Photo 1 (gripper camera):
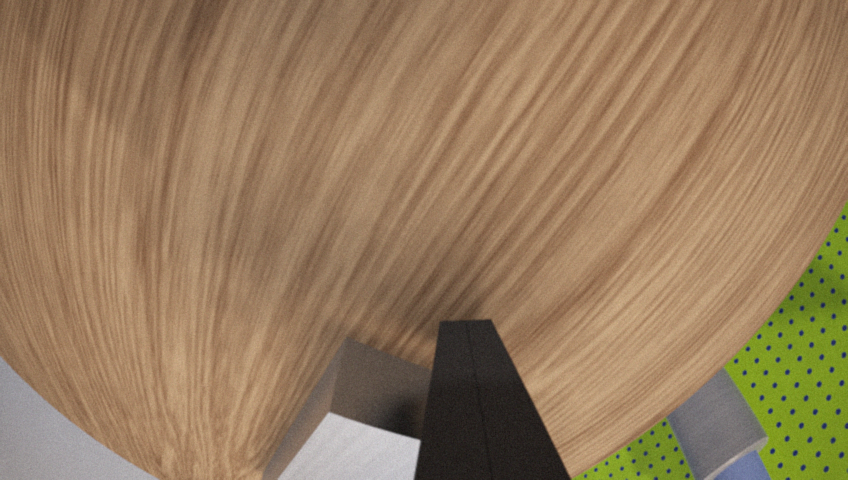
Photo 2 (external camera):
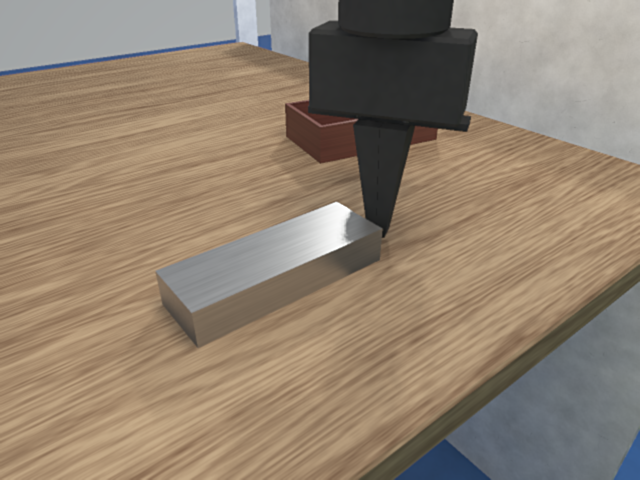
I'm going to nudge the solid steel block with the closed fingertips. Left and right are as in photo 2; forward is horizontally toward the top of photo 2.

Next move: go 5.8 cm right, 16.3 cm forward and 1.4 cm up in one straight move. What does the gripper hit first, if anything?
Nothing
